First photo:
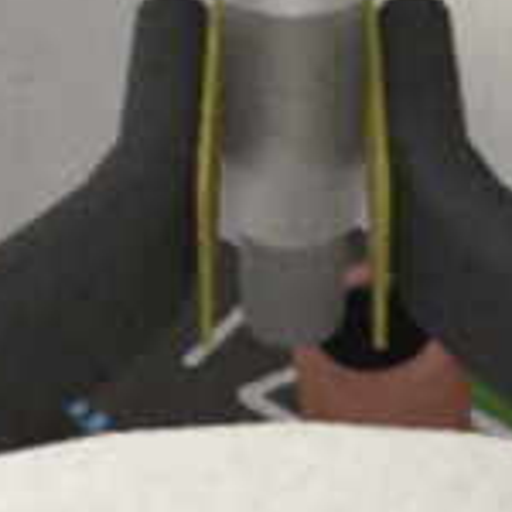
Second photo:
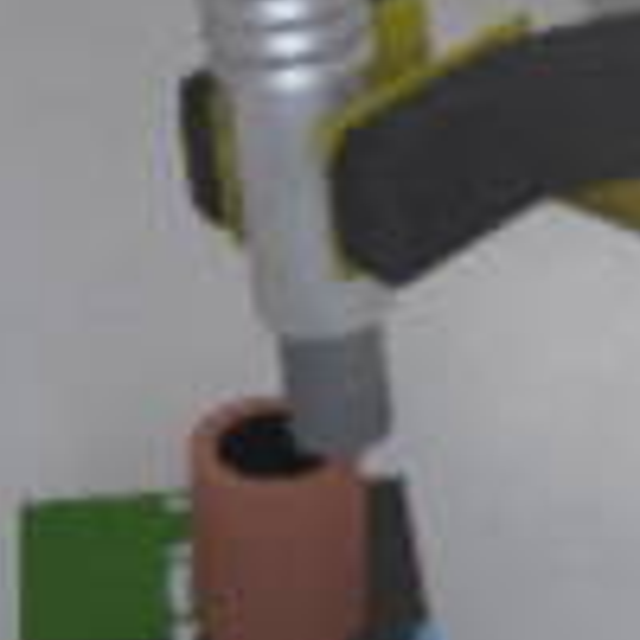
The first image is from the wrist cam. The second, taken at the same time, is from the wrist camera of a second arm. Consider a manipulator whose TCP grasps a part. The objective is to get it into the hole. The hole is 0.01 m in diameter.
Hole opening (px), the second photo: [275, 444]
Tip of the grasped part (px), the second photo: [342, 430]
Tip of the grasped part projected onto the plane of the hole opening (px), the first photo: [298, 344]
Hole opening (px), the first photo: [374, 324]
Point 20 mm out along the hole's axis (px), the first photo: [349, 143]
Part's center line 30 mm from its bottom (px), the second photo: [297, 106]
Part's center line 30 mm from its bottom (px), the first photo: [293, 16]

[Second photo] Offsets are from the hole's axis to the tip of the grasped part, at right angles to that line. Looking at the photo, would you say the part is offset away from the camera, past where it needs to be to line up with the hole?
No
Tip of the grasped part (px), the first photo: [293, 311]

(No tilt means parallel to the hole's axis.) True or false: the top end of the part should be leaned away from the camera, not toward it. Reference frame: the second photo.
False

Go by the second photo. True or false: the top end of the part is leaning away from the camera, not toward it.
True
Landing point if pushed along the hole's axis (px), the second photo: [343, 467]

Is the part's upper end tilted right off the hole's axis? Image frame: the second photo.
No

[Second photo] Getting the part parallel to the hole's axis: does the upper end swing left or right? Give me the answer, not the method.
Right
